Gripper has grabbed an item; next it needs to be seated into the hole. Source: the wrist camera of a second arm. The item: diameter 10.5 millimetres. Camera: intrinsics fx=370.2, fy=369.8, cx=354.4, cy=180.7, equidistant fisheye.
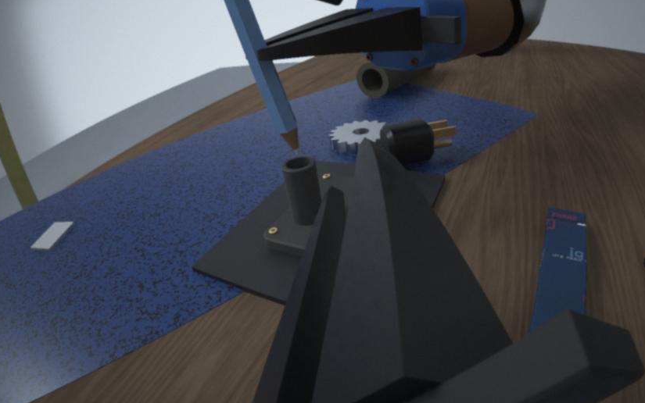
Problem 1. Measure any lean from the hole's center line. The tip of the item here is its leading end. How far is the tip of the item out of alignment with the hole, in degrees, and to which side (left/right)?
12 degrees, right
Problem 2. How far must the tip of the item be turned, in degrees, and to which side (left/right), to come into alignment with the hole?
12 degrees, left
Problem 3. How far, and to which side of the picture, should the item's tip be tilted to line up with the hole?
12° to the left
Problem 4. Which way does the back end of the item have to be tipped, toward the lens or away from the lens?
Toward the lens
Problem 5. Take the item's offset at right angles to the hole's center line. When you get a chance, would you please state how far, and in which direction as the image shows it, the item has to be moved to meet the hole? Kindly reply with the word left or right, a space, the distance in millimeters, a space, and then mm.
left 0.9 mm
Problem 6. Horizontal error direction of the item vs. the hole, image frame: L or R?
R
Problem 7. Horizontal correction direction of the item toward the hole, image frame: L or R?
L
